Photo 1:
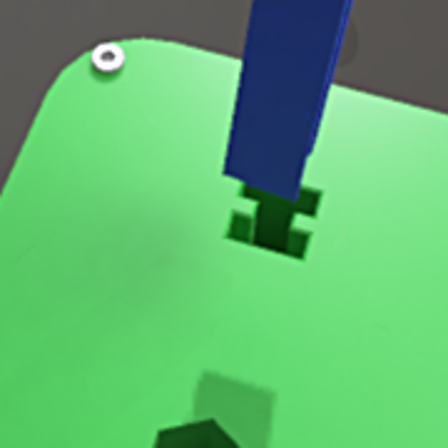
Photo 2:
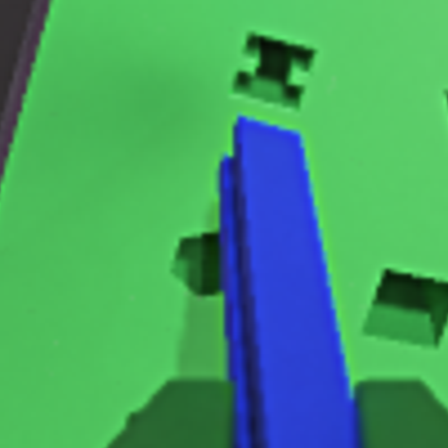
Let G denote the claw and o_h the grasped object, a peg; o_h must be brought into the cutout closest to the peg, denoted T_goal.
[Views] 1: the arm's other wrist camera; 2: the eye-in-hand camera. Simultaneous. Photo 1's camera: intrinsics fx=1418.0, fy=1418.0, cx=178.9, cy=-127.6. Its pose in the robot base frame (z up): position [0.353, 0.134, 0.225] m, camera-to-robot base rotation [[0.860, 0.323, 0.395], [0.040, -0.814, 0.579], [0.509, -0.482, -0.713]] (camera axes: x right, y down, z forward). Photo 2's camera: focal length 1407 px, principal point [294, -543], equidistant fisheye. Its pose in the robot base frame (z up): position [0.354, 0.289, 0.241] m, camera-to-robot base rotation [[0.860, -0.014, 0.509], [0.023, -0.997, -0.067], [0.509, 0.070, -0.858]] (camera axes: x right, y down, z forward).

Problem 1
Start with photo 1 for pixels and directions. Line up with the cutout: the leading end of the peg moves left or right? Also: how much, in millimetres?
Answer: right, 1 mm
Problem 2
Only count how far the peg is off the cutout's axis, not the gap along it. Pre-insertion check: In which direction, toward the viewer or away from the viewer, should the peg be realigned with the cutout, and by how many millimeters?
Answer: Away from the viewer, 4 mm
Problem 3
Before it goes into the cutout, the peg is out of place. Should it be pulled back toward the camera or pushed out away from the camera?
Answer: Pushed out
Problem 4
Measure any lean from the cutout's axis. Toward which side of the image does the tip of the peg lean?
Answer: Left
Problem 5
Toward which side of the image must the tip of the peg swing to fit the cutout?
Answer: Right
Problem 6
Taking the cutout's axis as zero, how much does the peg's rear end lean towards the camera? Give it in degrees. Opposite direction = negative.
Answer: 1
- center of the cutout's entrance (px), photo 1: [273, 214]
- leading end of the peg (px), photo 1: [270, 156]
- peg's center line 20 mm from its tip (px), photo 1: [295, 42]
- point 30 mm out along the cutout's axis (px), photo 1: [296, 57]
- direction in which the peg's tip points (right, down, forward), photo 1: [-0.07, 0.68, 0.73]
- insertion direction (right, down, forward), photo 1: [-0.03, 0.70, 0.72]
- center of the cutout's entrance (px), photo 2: [272, 72]
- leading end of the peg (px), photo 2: [258, 151]
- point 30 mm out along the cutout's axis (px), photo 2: [275, 161]
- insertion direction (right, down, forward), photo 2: [-0.02, 0.08, 1.00]
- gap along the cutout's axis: 18 mm
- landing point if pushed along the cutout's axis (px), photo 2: [258, 99]
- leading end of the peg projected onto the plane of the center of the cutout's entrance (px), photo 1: [258, 244]
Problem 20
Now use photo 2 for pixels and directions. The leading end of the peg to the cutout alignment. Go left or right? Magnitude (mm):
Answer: right, 2 mm
